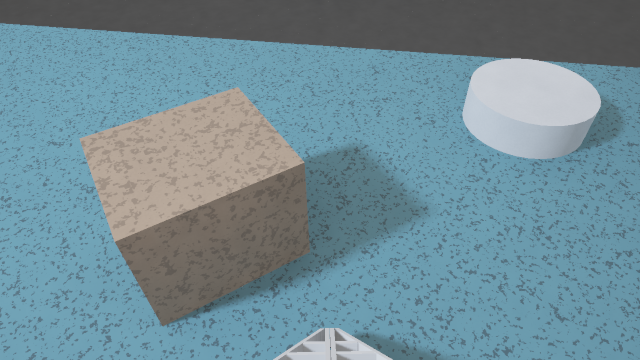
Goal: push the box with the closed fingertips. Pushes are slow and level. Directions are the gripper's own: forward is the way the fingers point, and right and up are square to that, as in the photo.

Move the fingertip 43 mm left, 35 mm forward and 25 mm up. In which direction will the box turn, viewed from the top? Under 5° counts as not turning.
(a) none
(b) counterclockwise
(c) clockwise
a
